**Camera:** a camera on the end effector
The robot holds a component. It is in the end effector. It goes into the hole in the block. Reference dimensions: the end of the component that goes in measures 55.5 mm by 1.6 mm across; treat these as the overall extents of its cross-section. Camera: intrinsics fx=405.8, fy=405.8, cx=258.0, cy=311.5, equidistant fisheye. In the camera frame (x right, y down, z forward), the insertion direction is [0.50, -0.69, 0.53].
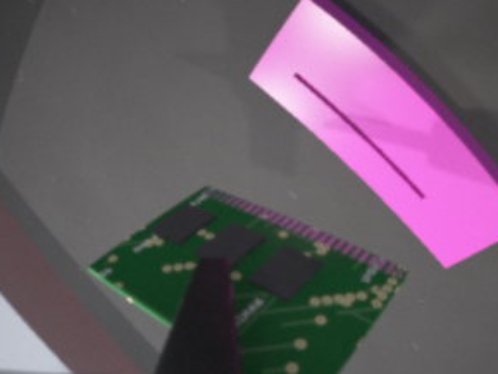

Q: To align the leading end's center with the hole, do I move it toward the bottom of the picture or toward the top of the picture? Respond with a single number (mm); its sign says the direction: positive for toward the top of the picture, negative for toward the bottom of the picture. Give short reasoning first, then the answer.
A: Leading end at [296, 222], hole at [362, 134]
Gap along the axis ≈ 46.7 mm
Pushed straight in, it lands at [362, 142]
Its miss has a component of 7.9 px toward the bottom of the picture
Scale that way ≈ 2.82 px/mm
Offset = 7.9 / 2.82 = 2.8 mm
So: +2.8

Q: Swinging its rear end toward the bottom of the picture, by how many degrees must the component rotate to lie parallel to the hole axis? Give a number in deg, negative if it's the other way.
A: +2

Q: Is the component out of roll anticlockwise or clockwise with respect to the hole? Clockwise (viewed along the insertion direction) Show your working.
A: Across its leading end, its midline runs from [209, 188] to [405, 271]
Matched to the hole, that would run from [218, 138] to [371, 310]
So it's rolled about 35° anticlockwise
So: Anticlockwise

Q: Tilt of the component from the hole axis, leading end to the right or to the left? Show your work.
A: Leading end at [296, 222]
20 mm back along its center line: [240, 271]
If it were straight, that would be at [251, 279]
The difference has a component of 12.3 px to the left
At about 4.71 px/mm, that's 12.3 / 4.71 = 2.6 mm
Its rear end leans asin(2.6 / 20) = 7° that way, so its leading end points to the right
So: Right
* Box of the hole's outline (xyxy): [293, 72, 425, 198]
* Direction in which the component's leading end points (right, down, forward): [0.61, -0.61, 0.51]
